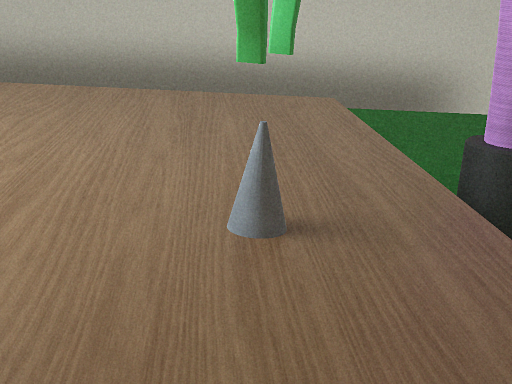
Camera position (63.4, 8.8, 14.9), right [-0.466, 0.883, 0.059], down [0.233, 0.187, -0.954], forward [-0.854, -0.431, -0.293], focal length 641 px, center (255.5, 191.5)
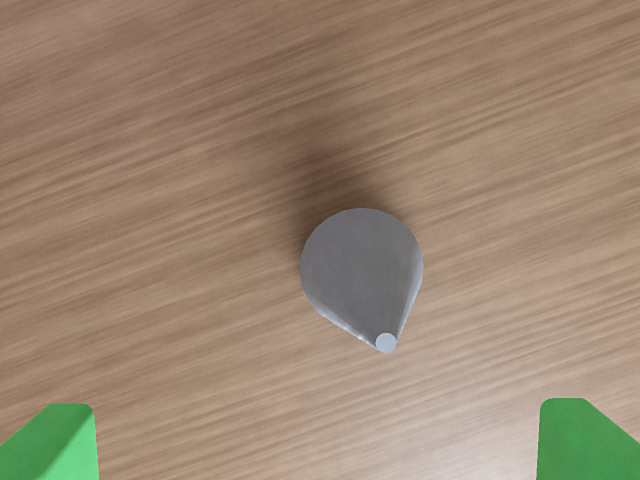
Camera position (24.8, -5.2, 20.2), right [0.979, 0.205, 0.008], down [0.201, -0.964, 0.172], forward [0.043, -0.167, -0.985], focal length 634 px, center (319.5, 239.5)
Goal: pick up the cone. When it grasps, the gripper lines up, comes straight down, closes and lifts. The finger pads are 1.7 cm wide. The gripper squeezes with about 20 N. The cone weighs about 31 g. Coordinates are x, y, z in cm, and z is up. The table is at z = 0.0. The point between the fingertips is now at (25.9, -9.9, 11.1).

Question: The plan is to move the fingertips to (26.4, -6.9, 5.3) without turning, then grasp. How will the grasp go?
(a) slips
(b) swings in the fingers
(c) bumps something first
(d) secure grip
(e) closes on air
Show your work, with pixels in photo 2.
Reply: Open fingertips: (221, 218) and (508, 216)
Their height above the table: 5.3 cm
Way in: clear.
Between the pads: nothing. They close 0.9 cm to the side of it.
Answer: e
